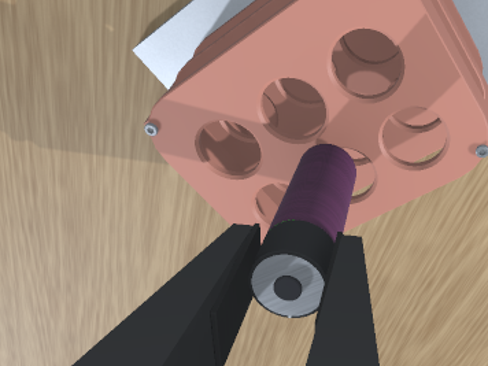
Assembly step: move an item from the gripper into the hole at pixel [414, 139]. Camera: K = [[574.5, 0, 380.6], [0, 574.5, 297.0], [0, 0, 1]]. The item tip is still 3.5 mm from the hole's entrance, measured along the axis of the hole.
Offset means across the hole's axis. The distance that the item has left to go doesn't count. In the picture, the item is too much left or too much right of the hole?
Too much left
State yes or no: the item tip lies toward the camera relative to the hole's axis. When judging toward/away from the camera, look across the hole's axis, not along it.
No
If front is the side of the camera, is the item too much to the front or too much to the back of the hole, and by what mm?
Too much to the back, 14 mm.
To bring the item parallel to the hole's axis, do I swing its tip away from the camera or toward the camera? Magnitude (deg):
Toward, 11°
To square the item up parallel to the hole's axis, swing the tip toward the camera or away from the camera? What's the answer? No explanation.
Toward
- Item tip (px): (327, 171)
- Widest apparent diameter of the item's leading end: 59 px
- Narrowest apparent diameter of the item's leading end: 53 px
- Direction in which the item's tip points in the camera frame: [0.06, -0.58, 0.82]
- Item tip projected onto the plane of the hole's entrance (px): (329, 165)
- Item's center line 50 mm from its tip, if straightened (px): (299, 281)
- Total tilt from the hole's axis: 11°
